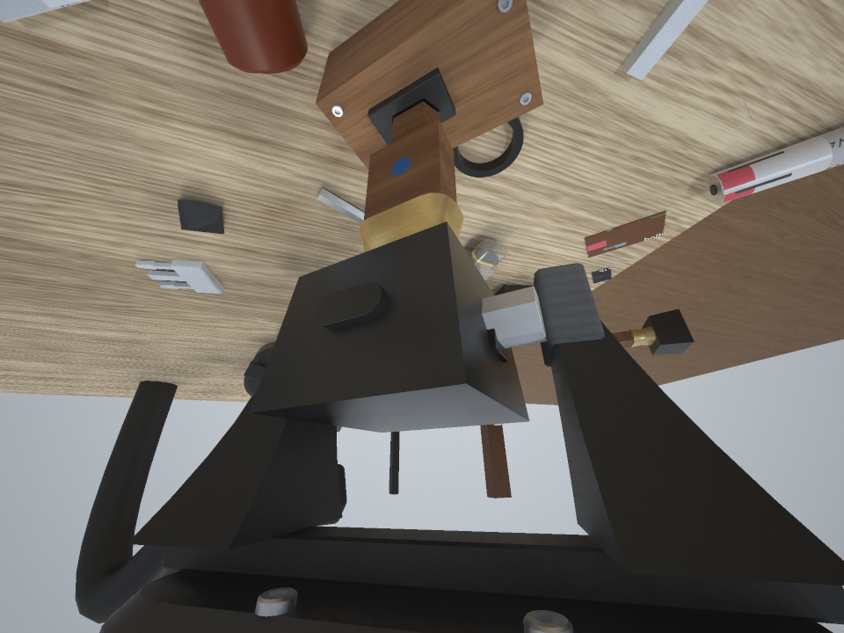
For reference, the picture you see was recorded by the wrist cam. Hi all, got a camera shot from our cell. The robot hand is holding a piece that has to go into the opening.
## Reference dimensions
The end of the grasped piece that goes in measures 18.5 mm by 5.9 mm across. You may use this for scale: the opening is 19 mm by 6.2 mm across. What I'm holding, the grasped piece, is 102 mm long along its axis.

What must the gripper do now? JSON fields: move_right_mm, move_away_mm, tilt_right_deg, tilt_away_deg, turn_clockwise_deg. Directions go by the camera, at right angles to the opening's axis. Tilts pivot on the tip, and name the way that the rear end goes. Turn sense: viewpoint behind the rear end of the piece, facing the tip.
{"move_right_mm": -0.1, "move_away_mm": -0.1, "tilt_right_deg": 0, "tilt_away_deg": 0, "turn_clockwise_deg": 0}
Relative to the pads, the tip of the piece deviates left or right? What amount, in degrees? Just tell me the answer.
0 degrees
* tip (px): (412, 117)
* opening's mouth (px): (412, 116)
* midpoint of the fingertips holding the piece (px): (426, 303)
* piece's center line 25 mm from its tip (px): (411, 163)
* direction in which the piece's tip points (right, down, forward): [-0.01, -0.88, 0.47]
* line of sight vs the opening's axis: 29 degrees
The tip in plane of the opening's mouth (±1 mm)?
yes
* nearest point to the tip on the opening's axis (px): (412, 116)
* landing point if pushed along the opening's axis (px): (412, 116)
